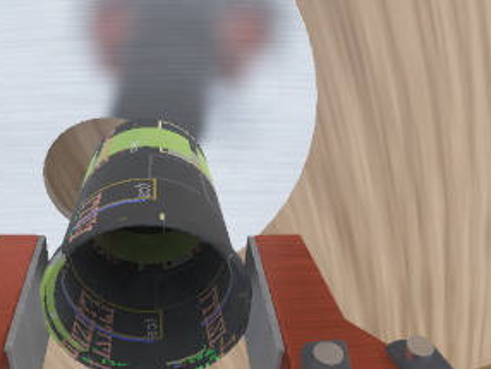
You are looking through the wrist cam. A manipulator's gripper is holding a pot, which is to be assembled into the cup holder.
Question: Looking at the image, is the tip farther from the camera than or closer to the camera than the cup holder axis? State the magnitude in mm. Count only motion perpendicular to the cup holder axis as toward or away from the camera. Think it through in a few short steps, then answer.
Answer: Tip at (148, 172), cup holder at (112, 181)
Gap along the axis ≈ 14.1 mm
Pushed straight in, it lands at (152, 148)
Its miss has a component of 40.3 px closer to the camera
Scale that way ≈ 2.72 px/mm
Offset = 40.3 / 2.72 = 14.8 mm
Answer: 14.8 mm closer
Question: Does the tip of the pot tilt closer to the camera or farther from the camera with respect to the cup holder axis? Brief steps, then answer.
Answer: Tip at (148, 172)
50 mm back along its center line: (146, 284)
If it were straight, that would be at (130, 301)
The difference has a component of 18.9 px closer to the camera
At about 3.41 px/mm, that's 18.9 / 3.41 = 5.5 mm
Its tail end leans asin(5.5 / 50) = 6° that way, so its tip points farther from the camera
Answer: farther
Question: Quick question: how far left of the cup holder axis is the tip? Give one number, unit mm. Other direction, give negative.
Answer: -10.2
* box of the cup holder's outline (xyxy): [43, 118, 183, 236]
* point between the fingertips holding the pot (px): (146, 274)
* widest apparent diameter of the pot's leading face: 116 px
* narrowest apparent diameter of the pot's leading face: 104 px
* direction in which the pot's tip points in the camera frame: [0.00, -0.50, 0.86]
